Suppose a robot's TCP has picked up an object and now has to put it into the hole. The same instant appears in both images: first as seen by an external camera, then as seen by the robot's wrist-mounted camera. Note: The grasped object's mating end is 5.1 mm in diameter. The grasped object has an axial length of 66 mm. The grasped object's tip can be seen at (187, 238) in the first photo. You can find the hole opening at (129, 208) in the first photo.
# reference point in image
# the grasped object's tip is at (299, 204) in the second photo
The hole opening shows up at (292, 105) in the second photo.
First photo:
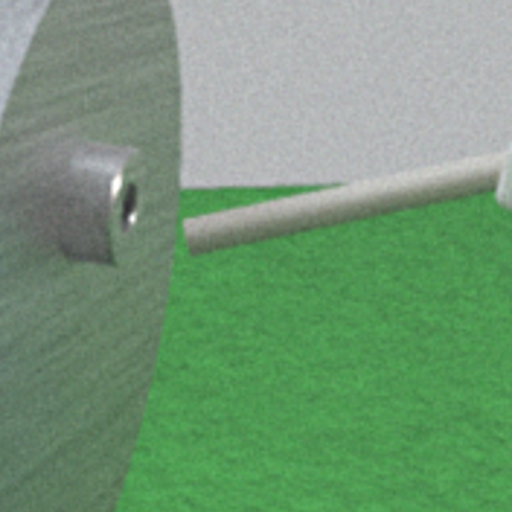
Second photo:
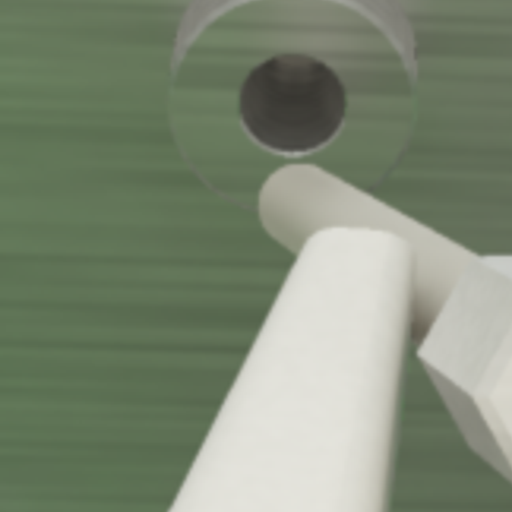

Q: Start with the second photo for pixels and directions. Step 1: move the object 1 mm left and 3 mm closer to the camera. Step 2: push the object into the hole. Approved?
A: No. Tilt the object's tail end 10° left and 19° farther from the camera, pivoting on its tip. Then make that move, and push it straight in.
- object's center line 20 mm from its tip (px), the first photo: (332, 207)
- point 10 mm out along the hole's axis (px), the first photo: (200, 218)
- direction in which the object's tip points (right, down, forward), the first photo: [-0.98, 0.21, -0.02]
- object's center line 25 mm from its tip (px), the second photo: (379, 256)
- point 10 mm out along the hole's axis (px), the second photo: (288, 169)
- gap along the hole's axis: 8 mm
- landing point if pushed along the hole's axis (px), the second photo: (302, 149)
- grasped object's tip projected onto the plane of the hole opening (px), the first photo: (128, 229)
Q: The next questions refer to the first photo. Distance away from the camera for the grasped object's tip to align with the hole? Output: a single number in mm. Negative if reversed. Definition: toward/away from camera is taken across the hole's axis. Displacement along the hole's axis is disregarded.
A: -1
